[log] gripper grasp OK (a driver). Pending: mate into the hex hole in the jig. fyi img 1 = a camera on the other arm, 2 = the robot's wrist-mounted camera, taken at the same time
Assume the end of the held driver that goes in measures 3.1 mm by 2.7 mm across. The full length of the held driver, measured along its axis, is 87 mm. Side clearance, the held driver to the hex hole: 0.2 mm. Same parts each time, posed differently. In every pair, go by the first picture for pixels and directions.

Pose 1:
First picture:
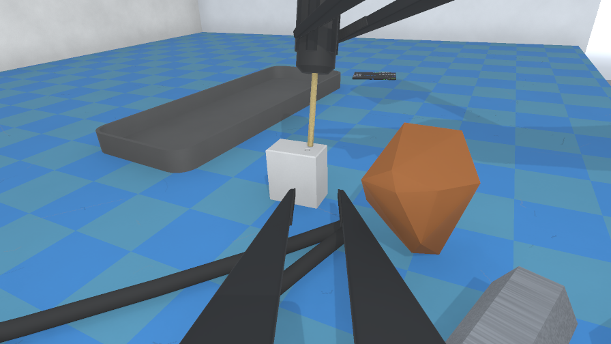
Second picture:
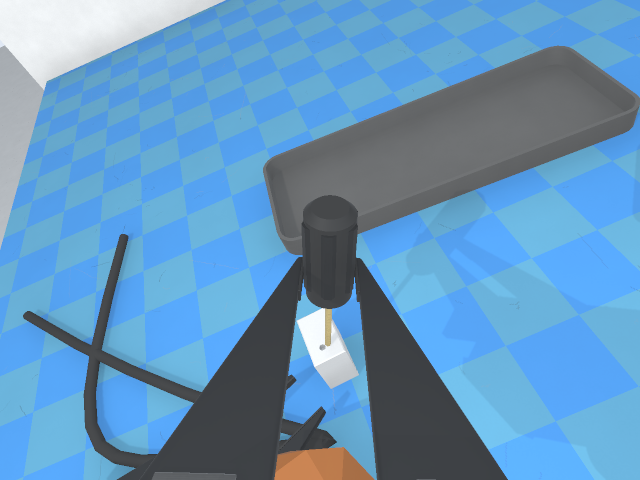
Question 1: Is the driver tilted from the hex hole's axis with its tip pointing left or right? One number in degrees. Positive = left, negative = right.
+5
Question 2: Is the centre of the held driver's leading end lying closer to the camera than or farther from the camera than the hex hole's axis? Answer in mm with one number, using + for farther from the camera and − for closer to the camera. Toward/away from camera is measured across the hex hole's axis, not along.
+2.9
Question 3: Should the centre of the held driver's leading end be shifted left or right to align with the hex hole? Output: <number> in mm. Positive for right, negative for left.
-1.4
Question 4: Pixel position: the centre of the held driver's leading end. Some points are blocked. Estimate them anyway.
(310, 146)

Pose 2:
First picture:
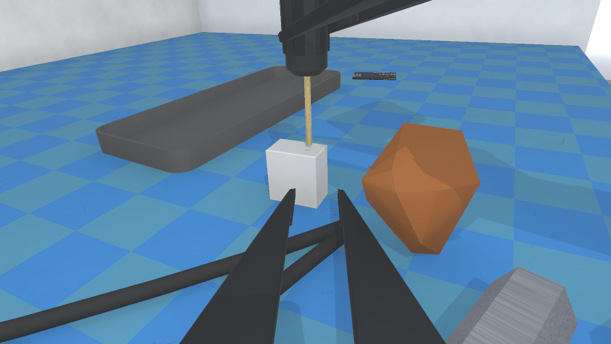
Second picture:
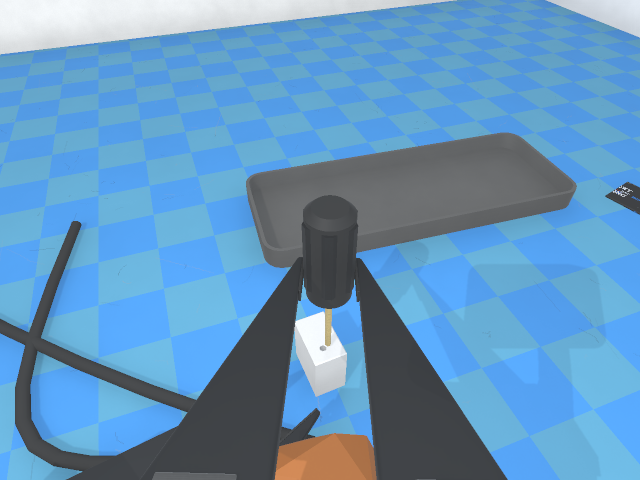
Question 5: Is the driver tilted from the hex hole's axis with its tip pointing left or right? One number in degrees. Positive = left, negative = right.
0
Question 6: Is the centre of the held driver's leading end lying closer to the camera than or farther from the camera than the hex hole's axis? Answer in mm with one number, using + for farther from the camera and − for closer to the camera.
+2.6
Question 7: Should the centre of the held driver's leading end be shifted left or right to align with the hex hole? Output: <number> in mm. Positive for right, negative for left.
-0.9
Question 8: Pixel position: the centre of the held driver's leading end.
(309, 144)

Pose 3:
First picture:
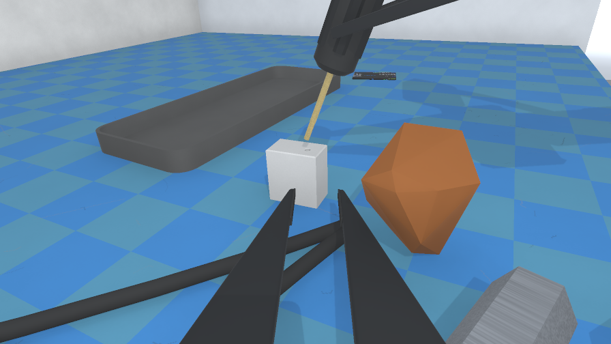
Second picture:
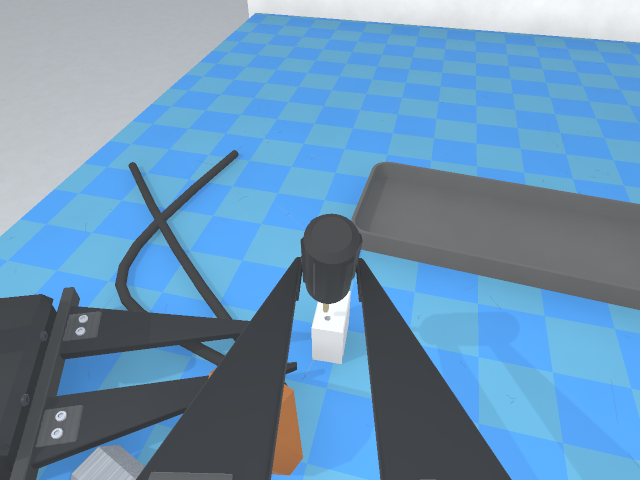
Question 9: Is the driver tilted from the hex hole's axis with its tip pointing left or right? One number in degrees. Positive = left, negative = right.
+20
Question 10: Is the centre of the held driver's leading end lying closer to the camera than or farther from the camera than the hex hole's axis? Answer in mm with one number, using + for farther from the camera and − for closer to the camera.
-1.0
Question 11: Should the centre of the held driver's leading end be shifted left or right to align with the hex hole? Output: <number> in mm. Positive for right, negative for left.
+0.5
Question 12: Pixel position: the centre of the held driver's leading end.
(306, 139)

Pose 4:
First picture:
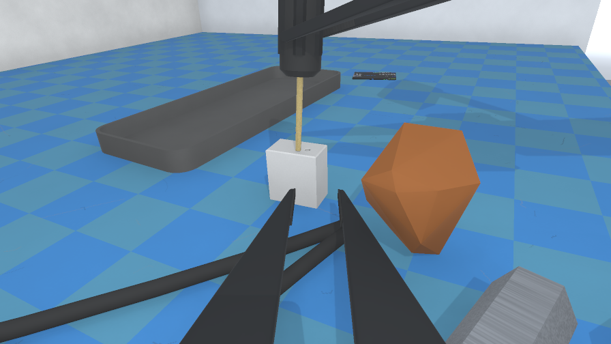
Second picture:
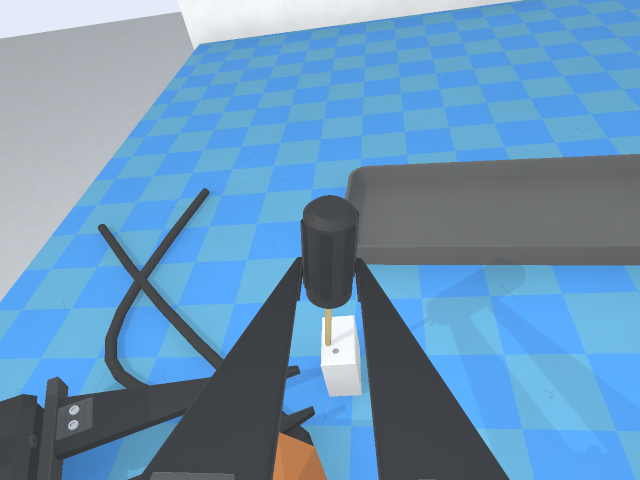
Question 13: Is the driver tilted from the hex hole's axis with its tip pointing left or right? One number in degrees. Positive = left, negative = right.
+4
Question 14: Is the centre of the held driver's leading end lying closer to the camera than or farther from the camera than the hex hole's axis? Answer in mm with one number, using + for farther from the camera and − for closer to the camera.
-1.9
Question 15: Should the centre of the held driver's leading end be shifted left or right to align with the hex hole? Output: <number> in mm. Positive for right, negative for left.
+5.0
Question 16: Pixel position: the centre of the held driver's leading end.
(298, 150)

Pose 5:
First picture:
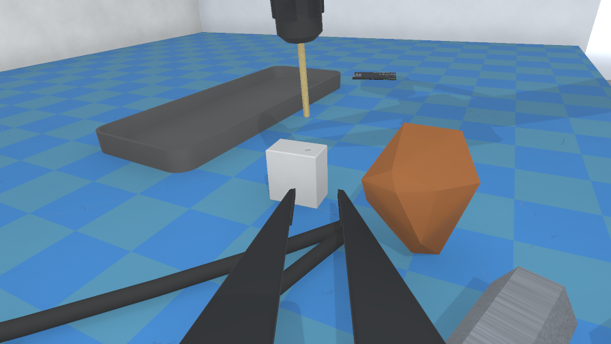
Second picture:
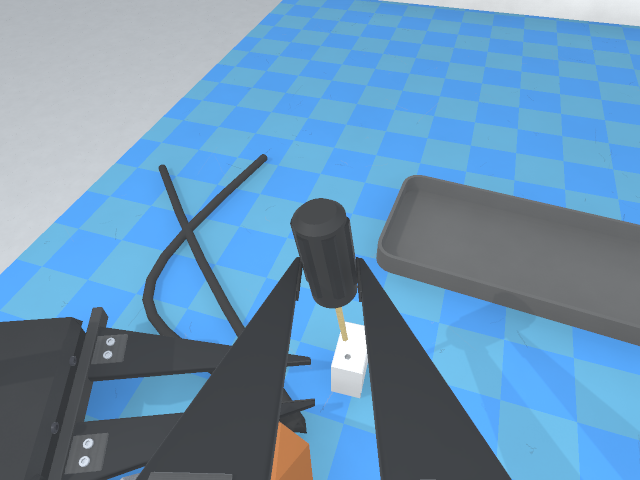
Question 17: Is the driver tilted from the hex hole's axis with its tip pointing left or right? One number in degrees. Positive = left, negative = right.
-3
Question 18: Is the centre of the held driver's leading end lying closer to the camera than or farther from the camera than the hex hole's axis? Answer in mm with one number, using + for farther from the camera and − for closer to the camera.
-1.8
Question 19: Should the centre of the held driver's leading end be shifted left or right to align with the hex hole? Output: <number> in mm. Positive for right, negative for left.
-0.2
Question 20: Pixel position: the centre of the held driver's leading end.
(306, 116)

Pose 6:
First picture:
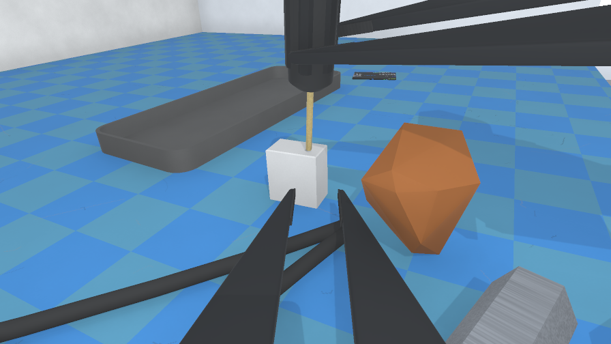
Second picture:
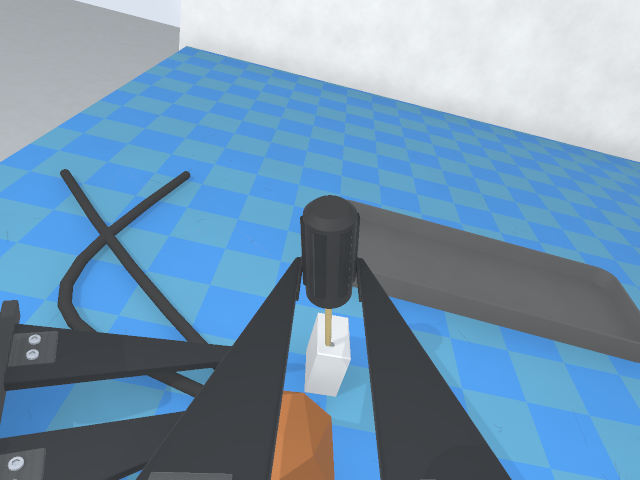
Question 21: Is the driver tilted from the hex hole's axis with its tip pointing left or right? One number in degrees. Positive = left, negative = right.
+3
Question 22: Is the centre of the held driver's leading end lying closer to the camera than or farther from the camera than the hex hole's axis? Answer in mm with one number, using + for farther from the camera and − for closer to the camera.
-2.8
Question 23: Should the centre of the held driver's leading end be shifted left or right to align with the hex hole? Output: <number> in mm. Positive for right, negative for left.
-0.6
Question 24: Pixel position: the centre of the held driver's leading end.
(308, 149)
